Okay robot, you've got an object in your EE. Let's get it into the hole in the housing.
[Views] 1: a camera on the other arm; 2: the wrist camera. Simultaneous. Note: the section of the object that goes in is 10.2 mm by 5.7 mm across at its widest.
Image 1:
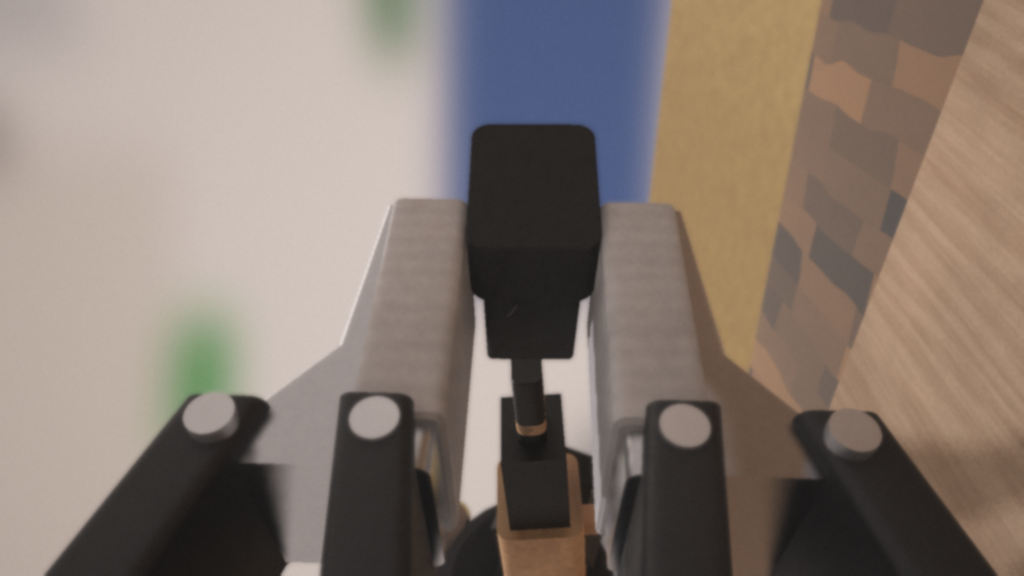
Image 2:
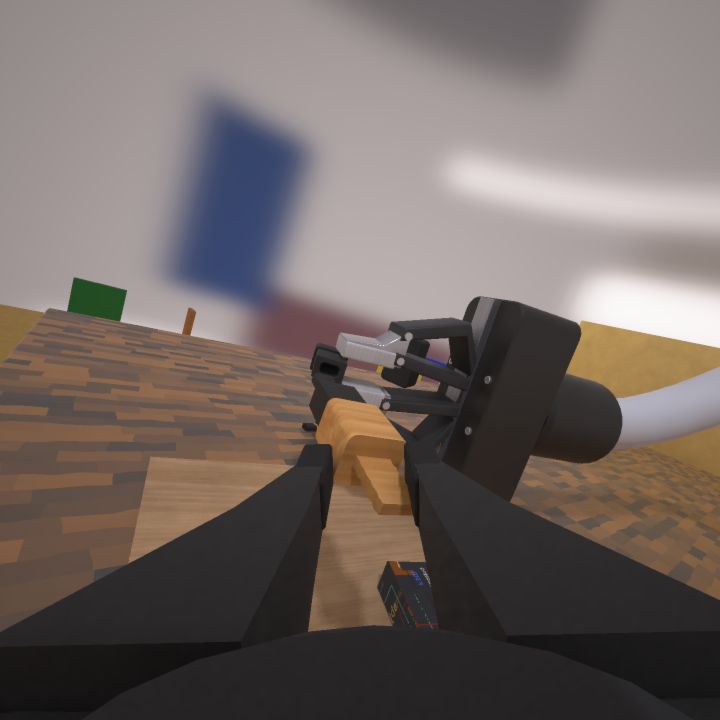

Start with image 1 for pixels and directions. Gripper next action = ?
Tilt the object's back end 5° left and 17° to the far side, pivoting on its leading end. Move the object 3.7 mm to the near side. Then push it straight in.
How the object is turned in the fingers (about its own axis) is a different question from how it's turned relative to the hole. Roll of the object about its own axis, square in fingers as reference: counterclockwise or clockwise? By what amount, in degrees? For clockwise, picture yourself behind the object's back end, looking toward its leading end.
24° clockwise
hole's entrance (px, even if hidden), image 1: x=530, y=311
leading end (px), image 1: x=526, y=364
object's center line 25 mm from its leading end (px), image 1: x=534, y=452
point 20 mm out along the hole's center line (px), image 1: x=528, y=372
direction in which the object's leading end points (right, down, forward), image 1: [-0.08, -0.78, -0.62]
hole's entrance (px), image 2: x=329, y=370
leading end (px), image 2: x=322, y=379
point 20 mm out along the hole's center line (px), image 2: x=329, y=380
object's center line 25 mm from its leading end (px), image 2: x=337, y=404
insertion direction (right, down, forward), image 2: [-0.10, -0.23, 0.97]
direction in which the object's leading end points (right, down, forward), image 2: [-0.35, -0.37, 0.86]
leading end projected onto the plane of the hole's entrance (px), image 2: x=322, y=367
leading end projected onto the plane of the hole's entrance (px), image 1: x=527, y=291
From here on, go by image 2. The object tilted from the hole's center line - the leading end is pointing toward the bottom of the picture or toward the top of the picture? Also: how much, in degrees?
10° up
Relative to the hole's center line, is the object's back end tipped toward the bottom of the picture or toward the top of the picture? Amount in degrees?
10° down
